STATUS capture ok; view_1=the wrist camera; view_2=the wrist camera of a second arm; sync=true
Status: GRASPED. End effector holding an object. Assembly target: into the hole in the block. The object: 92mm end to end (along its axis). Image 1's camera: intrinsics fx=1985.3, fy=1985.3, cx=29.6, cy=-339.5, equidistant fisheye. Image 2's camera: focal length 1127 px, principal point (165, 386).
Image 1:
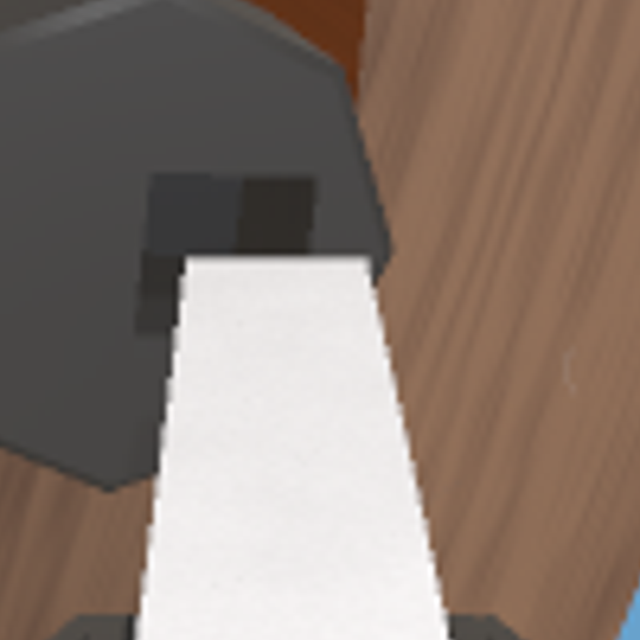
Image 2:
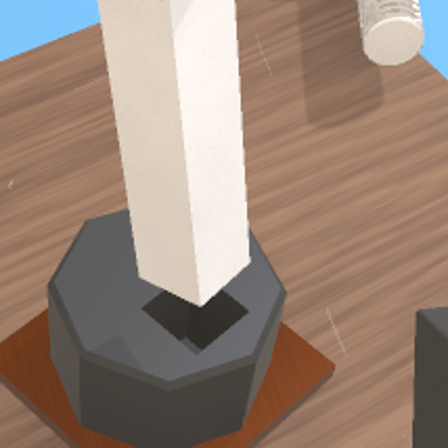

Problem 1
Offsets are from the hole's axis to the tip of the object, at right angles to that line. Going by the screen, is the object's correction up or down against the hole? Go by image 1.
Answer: The correction is up on the screen.

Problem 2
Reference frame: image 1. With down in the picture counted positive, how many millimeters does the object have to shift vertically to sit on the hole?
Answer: -3.2 mm

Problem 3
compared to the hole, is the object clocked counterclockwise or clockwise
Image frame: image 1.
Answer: counterclockwise

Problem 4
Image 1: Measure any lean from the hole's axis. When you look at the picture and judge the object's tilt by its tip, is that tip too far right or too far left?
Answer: The tip is too far right.

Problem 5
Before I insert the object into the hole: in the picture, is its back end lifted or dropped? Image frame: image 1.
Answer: Lifted

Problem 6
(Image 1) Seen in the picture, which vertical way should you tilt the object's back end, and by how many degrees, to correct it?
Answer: Down, 3.2°
